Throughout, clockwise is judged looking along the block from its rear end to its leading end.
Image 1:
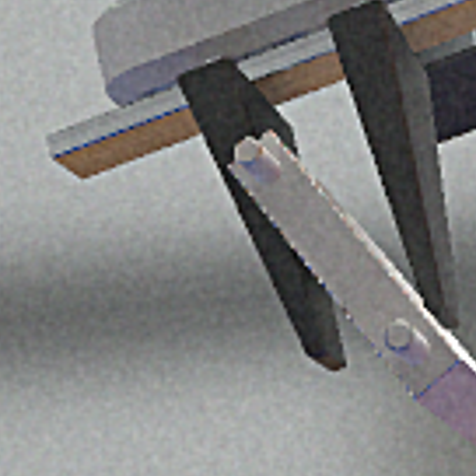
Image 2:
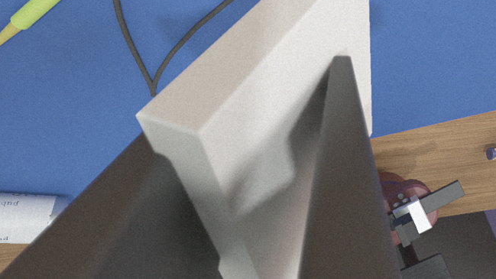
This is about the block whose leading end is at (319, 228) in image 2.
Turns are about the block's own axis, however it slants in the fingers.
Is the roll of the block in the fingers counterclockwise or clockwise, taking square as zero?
clockwise
